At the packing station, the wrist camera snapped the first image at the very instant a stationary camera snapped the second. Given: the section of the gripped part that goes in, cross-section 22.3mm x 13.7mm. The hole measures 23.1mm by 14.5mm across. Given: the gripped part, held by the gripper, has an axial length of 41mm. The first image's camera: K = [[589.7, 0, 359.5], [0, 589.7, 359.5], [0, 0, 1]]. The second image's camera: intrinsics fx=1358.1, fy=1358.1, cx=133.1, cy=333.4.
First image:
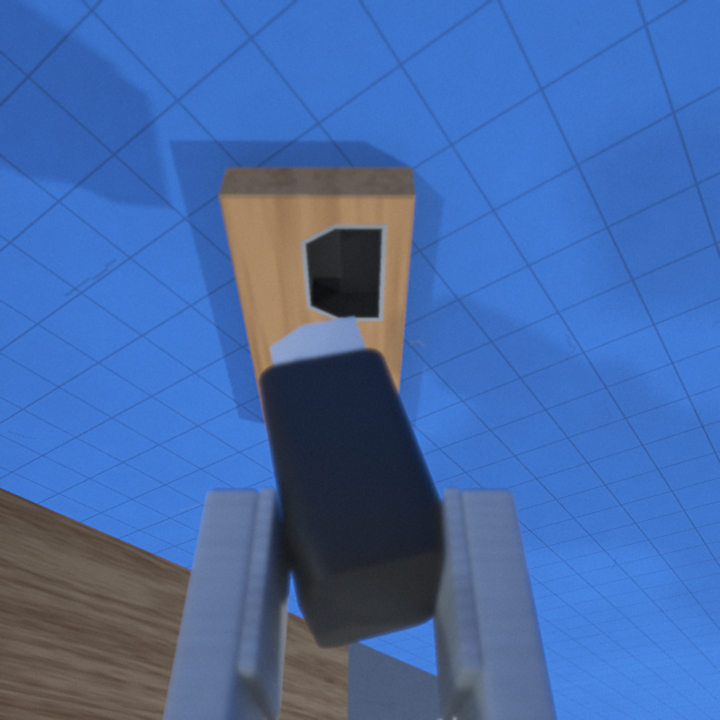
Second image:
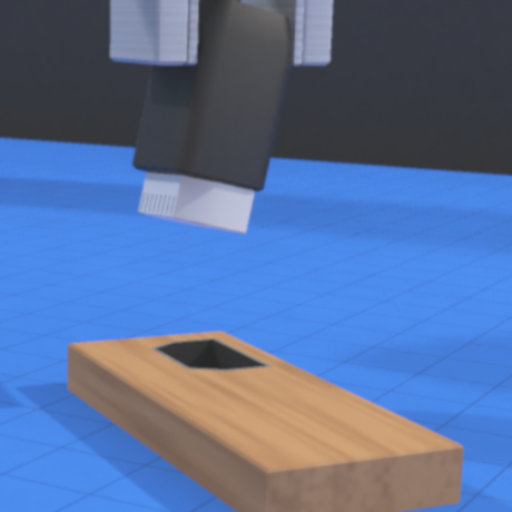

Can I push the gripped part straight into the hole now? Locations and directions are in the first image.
Not yet. Tilt the gripped part's back end 13.4° left and 5.2° to the far side, pivoting on its tip. Move the gripped part 4.4 mm right and 0.7 mm to the far side. Then slide it straight in.
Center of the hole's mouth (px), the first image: (344, 276)
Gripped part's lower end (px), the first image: (315, 372)
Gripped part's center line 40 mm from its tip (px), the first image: (376, 599)
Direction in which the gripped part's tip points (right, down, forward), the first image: [-0.24, -0.68, 0.70]
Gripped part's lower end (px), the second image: (186, 222)
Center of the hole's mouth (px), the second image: (205, 355)
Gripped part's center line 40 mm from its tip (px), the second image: (231, 14)
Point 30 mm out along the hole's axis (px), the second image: (210, 202)
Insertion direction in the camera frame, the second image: [-0.02, 0.97, 0.23]
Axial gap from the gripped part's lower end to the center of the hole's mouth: 26.1 mm
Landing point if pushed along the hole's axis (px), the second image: (183, 355)
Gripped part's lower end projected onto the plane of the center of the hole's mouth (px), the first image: (322, 272)
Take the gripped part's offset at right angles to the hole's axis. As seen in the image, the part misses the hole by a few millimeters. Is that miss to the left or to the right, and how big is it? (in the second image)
To the left, 4.4 mm
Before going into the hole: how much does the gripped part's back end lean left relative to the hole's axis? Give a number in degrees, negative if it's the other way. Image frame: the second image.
-10.5
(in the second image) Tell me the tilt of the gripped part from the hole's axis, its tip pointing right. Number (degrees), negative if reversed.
-10.5
